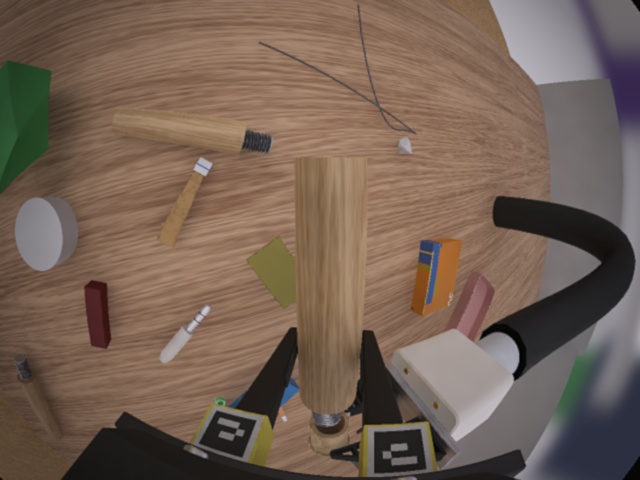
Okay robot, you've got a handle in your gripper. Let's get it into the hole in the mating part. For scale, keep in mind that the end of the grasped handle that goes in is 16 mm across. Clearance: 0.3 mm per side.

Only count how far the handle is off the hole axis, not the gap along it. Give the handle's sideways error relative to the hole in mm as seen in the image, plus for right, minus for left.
-2 mm
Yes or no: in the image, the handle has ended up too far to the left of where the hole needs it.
Yes
